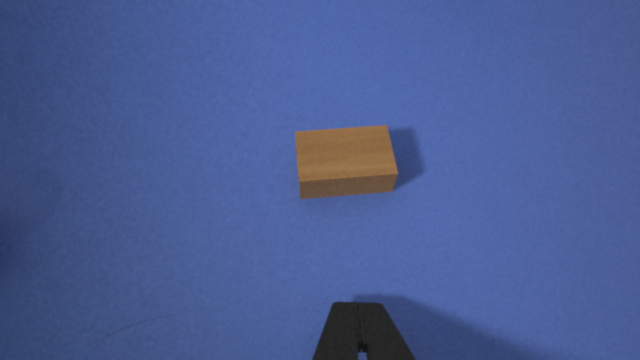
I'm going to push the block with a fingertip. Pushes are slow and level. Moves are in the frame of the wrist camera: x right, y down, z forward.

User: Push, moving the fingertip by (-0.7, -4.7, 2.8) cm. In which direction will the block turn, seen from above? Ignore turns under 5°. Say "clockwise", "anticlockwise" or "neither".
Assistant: clockwise

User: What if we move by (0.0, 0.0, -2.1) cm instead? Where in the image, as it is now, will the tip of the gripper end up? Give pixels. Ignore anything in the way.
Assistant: (363, 327)
